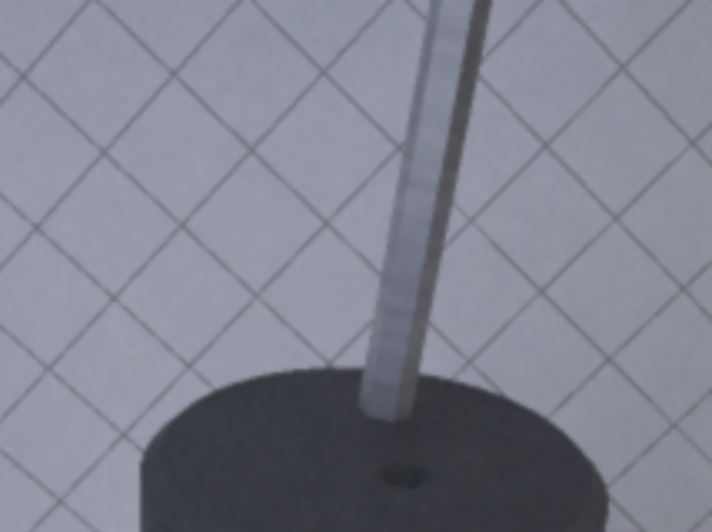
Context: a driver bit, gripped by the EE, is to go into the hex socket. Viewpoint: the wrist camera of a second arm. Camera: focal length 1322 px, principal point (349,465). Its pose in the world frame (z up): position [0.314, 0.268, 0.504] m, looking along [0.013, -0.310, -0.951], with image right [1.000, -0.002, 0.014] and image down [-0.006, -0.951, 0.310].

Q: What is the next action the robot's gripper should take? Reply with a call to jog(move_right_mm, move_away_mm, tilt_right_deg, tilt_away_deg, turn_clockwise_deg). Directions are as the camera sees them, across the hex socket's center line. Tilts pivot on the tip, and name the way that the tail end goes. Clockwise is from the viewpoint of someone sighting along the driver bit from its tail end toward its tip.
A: jog(1.8, -3.2, -5, -1, -2)
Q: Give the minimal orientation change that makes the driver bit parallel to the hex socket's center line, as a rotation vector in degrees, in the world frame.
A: [1, -1, 5]
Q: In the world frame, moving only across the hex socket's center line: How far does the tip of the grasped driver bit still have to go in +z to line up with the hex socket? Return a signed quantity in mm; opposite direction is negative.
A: 3.3
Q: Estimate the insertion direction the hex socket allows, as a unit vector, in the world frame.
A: [-0.07, -0.98, -0.17]
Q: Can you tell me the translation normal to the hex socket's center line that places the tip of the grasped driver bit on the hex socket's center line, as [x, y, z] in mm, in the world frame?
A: [1.6, -0.7, 3.3]
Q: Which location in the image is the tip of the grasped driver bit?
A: (383,413)
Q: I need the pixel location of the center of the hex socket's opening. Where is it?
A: (404,475)
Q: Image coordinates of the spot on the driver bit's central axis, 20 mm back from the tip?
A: (437,124)
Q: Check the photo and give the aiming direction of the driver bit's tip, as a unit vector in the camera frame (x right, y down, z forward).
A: [-0.16, 0.88, 0.45]
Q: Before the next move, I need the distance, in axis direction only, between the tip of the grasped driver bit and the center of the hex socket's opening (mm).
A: 3.0 mm
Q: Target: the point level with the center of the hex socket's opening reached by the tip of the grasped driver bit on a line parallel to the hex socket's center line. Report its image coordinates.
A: (379,451)
